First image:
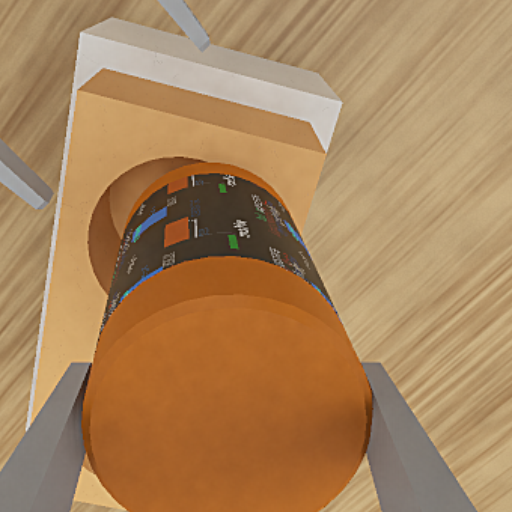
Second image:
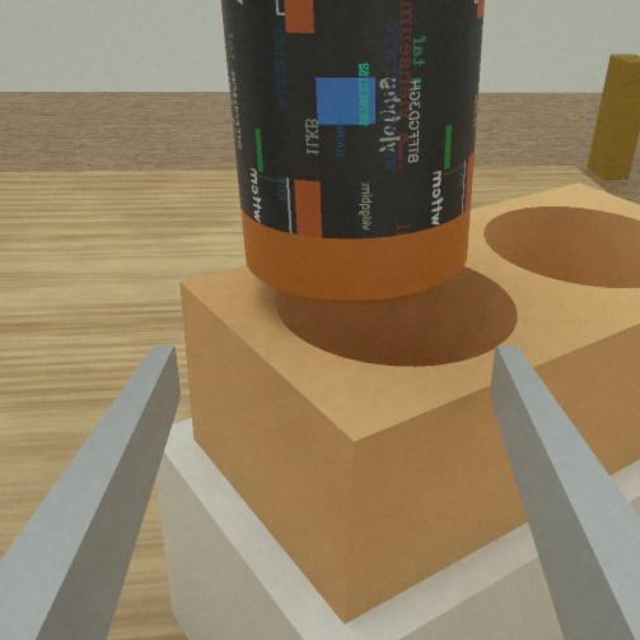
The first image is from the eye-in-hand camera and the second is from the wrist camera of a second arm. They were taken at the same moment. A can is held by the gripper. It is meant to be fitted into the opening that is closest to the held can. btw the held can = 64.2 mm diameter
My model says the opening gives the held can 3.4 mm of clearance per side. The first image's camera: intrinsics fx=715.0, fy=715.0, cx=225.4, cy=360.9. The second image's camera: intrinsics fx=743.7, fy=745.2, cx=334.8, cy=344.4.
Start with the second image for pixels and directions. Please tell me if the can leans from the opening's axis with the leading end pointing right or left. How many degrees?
3° right

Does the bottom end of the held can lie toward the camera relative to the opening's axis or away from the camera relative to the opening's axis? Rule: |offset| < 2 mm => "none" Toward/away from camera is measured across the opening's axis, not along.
away

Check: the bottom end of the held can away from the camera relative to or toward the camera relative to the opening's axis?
away

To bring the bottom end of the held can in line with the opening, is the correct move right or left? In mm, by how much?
12 mm right
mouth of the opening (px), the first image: (179, 249)
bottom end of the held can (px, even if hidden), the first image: (209, 248)
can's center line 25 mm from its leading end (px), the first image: (212, 272)
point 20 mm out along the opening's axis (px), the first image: (176, 268)
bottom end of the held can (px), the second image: (356, 257)
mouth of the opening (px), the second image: (395, 301)
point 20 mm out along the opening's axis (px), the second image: (400, 238)
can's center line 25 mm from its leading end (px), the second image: (354, 173)
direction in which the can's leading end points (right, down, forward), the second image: [0.03, 0.86, 0.50]
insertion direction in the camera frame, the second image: [-0.03, 0.86, 0.52]
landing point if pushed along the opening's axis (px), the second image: (354, 292)
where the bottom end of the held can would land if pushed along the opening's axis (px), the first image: (210, 238)

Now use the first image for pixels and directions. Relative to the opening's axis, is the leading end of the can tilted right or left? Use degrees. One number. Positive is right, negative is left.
-3

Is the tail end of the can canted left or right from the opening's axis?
right
